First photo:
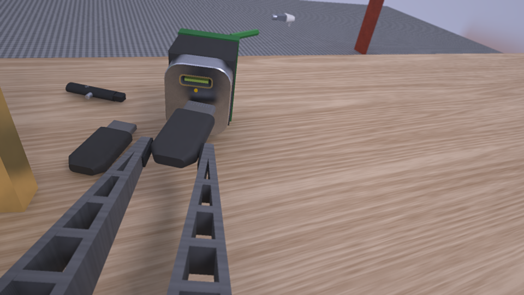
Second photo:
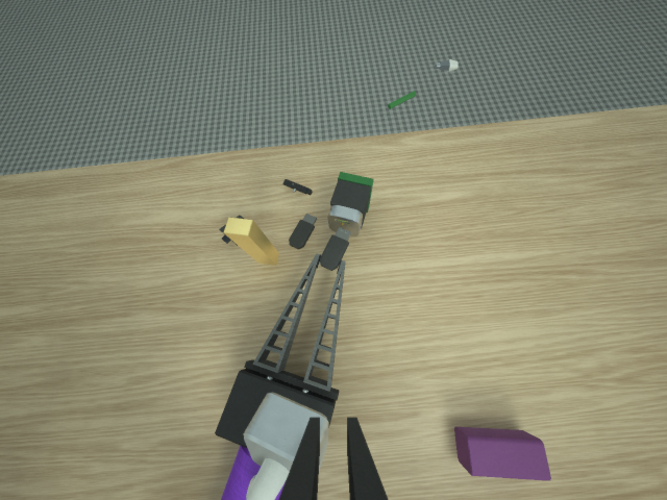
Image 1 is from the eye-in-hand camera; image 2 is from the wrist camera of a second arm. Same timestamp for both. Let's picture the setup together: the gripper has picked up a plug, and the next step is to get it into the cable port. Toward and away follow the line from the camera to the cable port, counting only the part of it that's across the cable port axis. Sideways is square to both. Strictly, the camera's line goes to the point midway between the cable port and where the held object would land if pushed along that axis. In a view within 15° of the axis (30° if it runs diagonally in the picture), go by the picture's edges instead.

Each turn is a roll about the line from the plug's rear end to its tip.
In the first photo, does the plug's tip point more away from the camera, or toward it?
away
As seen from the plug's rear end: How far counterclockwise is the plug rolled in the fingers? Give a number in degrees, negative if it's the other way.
0
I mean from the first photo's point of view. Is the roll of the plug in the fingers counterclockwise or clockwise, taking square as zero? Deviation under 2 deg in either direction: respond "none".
none
